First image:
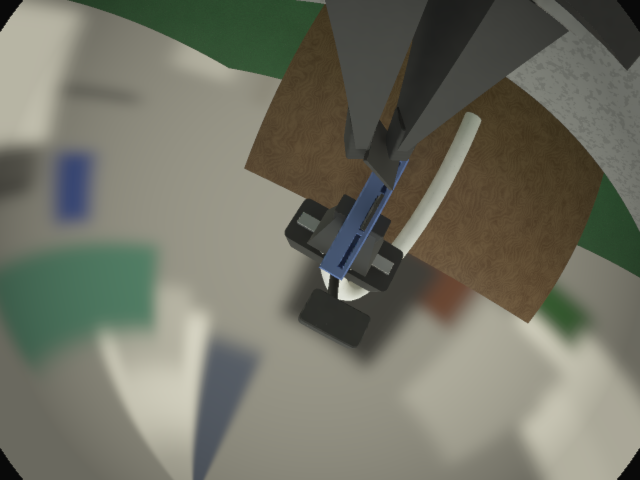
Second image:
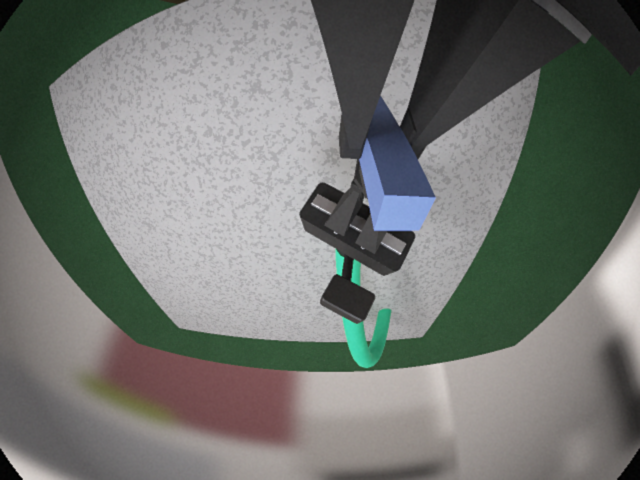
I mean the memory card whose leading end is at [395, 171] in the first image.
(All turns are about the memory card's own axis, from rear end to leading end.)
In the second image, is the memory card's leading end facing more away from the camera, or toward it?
Toward
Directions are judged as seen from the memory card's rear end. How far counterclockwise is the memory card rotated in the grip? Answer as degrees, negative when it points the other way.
-24
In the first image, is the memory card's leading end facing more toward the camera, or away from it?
Away
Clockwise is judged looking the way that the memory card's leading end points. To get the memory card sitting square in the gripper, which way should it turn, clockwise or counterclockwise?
Counterclockwise
